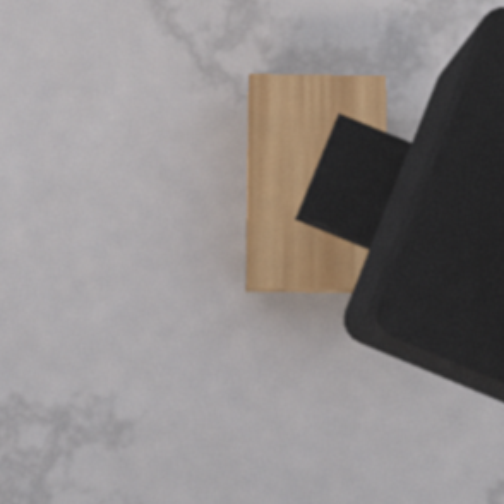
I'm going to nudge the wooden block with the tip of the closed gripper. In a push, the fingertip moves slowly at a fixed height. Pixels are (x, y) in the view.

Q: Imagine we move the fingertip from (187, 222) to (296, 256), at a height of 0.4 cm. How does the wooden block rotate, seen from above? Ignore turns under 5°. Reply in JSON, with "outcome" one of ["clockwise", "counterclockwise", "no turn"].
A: {"outcome": "counterclockwise"}
